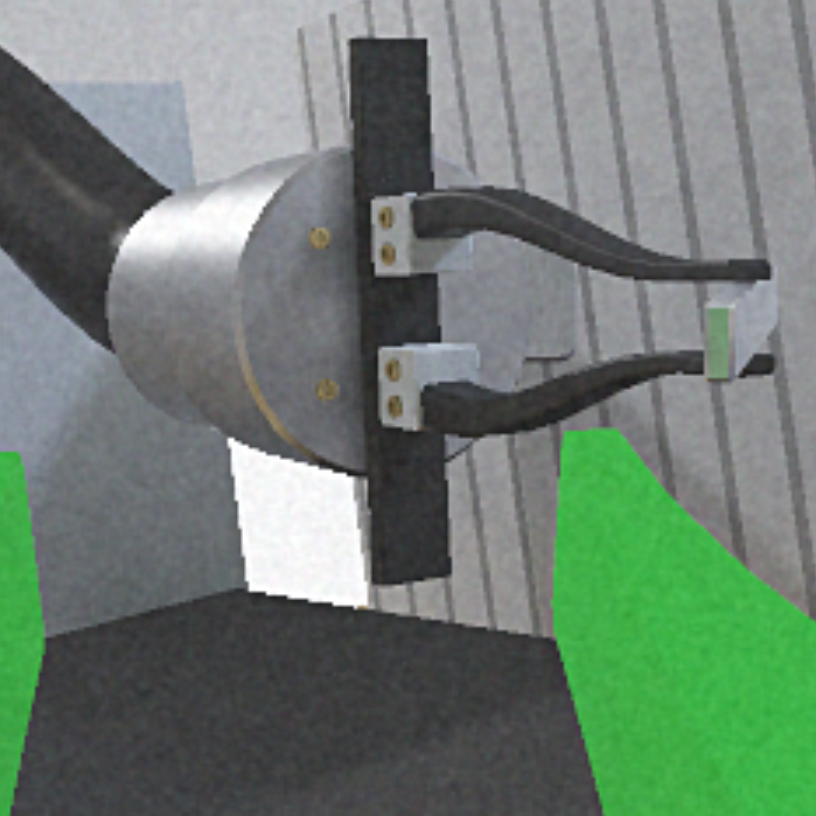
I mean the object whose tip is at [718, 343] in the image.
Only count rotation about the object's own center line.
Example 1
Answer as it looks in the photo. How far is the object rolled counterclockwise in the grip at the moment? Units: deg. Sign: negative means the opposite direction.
-4
